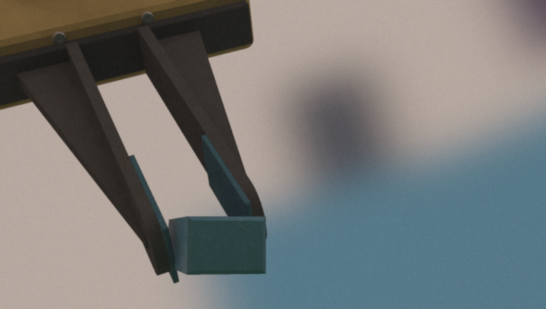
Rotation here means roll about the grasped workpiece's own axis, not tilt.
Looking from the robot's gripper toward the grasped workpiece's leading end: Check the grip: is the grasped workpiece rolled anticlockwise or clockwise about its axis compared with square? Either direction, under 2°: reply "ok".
anticlockwise
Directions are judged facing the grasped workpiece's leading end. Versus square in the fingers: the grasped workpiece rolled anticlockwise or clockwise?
clockwise
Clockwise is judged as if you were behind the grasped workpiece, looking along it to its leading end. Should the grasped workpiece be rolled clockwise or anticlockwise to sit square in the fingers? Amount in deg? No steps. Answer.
17° clockwise
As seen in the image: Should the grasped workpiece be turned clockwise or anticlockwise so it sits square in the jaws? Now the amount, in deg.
17° anticlockwise
